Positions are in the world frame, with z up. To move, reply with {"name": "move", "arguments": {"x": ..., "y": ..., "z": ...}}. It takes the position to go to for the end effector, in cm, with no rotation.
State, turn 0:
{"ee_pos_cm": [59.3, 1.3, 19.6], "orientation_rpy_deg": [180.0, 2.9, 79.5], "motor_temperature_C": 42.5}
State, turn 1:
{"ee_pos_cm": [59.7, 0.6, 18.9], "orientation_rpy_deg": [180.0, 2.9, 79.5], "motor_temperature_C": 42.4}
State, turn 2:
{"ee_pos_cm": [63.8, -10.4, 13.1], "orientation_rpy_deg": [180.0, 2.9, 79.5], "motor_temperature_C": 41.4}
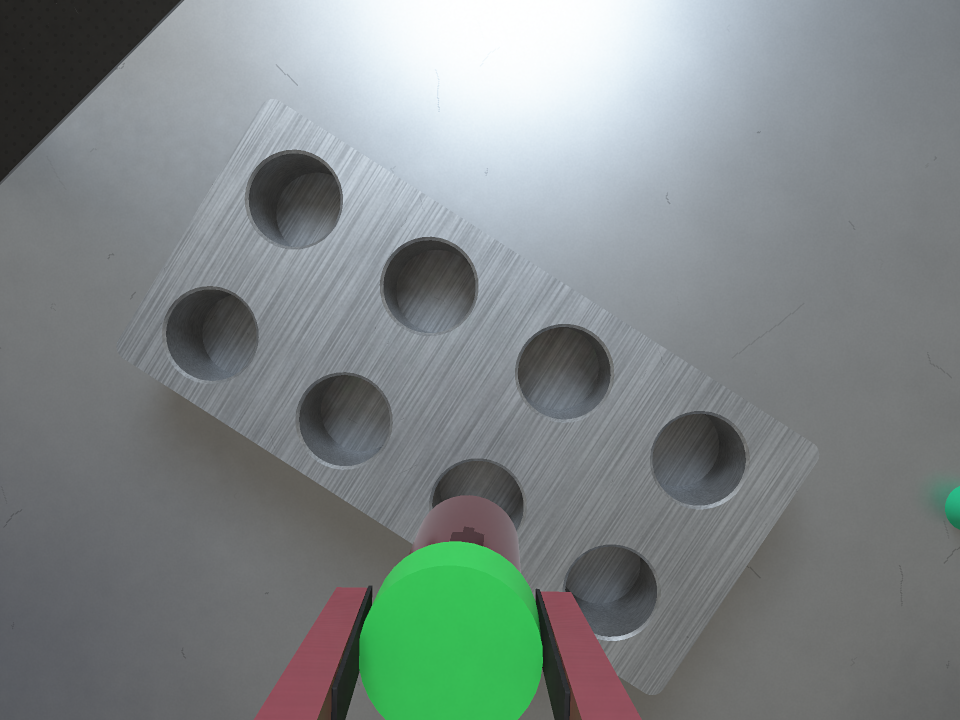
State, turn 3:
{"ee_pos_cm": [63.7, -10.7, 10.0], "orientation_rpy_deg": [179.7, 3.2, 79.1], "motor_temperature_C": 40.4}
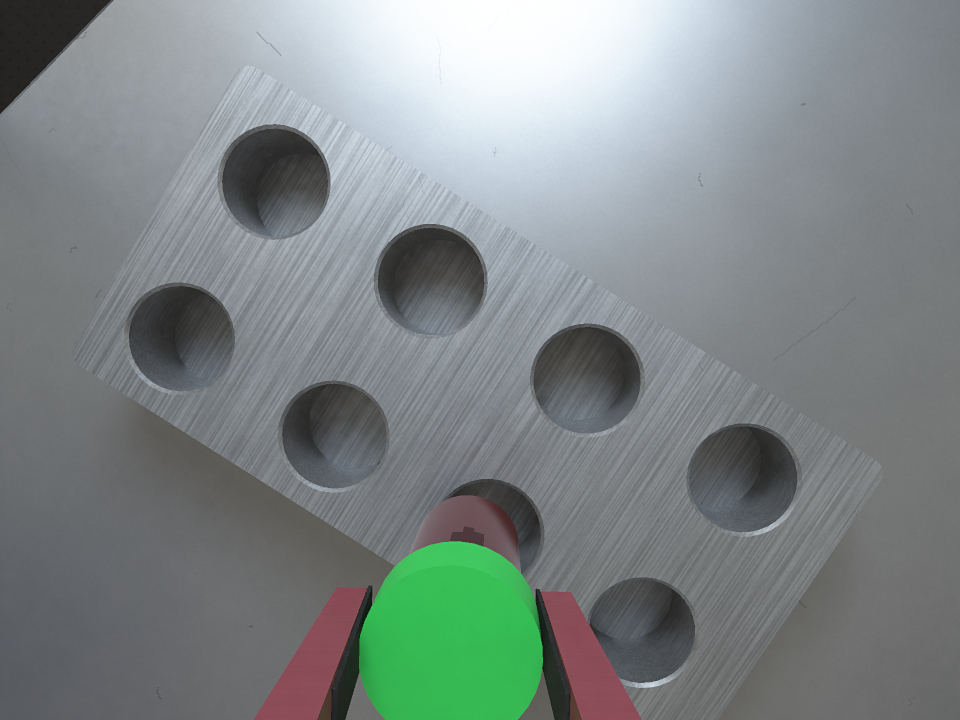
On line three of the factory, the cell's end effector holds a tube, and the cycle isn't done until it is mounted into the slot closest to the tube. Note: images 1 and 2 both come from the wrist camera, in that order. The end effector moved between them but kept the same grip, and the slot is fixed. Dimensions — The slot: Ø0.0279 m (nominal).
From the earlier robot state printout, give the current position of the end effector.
[63.7, -10.7, 10.0]
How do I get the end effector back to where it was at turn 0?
{"name": "move", "arguments": {"x": 59.3, "y": 1.3, "z": 19.6}}
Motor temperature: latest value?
40.4 C
